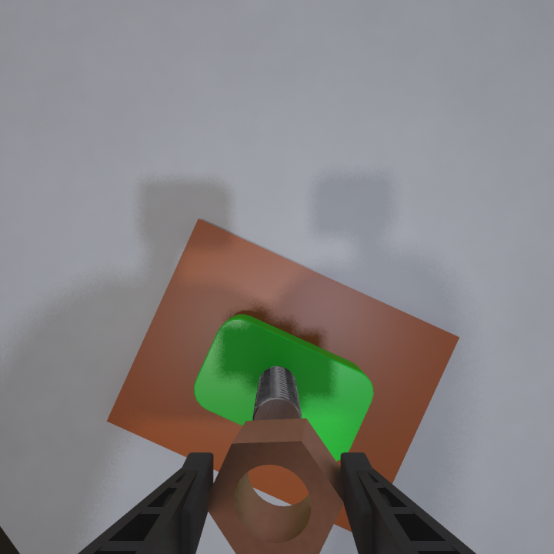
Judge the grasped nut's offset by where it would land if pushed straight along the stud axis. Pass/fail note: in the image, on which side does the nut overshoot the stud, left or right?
Right
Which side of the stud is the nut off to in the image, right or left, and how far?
Right, 1.2 mm
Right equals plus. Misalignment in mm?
1.2 mm
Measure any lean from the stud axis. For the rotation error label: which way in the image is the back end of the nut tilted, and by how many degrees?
Left, 9°
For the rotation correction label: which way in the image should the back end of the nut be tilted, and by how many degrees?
Right, 9°
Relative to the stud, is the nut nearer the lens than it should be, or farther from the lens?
Farther
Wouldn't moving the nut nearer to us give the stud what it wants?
Yes
